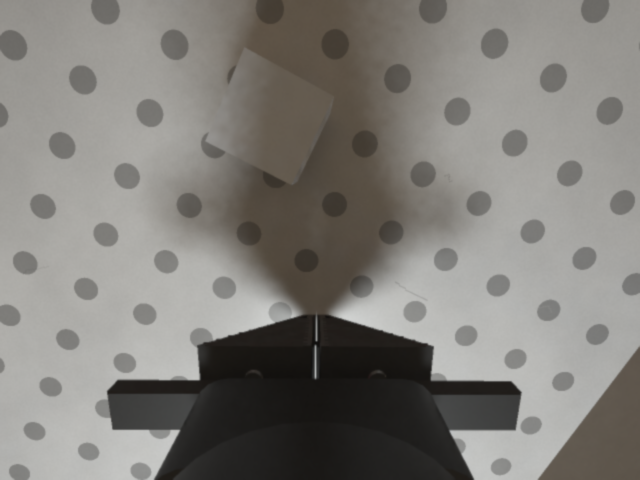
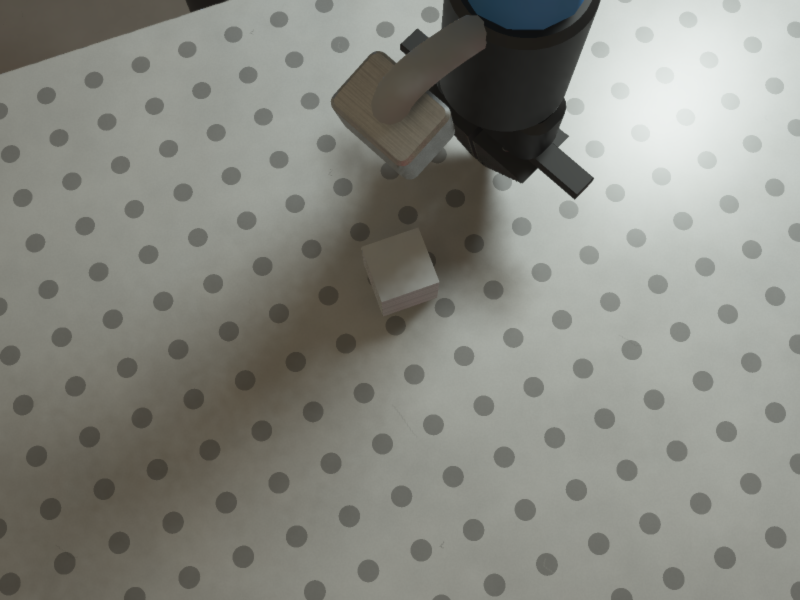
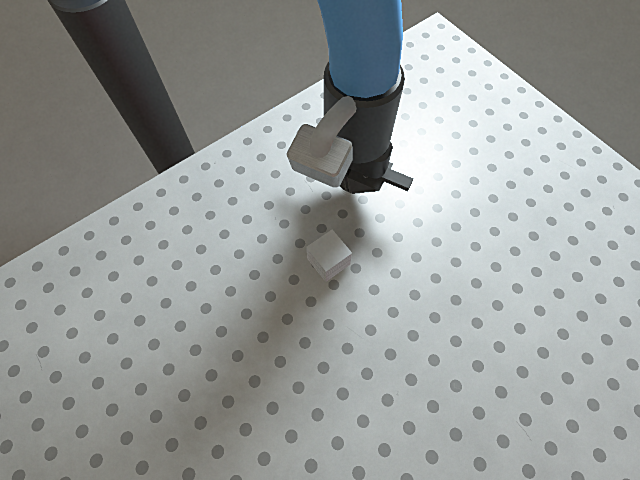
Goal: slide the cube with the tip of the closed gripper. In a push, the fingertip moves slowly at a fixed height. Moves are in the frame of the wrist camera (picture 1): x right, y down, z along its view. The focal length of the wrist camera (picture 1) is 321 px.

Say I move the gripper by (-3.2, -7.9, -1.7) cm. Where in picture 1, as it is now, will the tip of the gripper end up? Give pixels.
(229, 130)

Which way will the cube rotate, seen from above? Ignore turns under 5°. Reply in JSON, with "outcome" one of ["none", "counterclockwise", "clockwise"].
{"outcome": "clockwise"}

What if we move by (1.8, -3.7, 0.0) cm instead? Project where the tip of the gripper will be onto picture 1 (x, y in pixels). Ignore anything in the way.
(357, 242)

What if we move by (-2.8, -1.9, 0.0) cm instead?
(249, 285)
